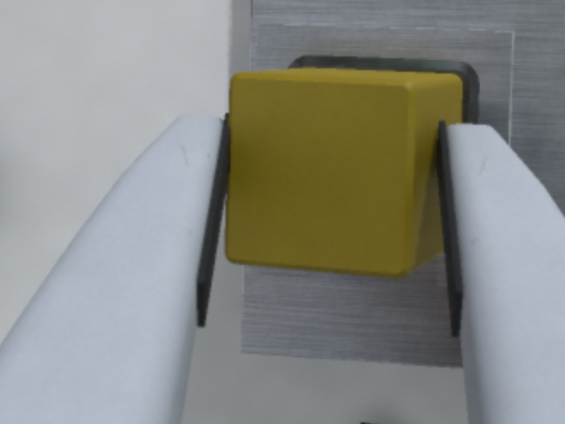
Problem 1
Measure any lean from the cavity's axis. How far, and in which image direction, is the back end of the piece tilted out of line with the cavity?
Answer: 9° to the left
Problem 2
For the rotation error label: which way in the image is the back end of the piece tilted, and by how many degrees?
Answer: Left, 9°
